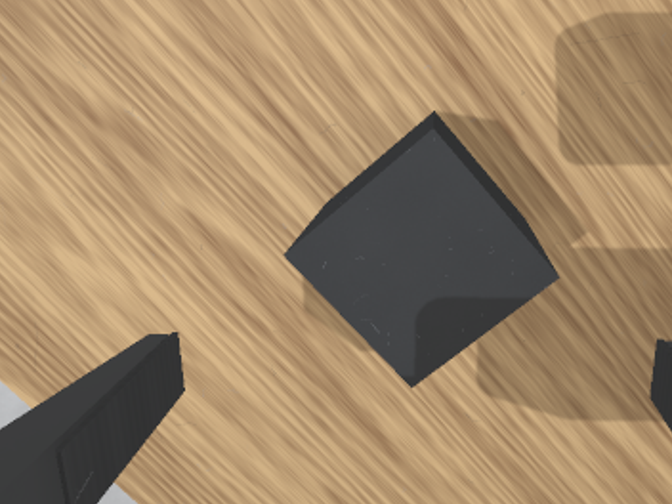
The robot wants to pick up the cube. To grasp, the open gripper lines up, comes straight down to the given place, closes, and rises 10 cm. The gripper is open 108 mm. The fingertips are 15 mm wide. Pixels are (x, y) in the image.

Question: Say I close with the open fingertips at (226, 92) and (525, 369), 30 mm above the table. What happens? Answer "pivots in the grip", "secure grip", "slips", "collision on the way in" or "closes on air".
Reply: secure grip
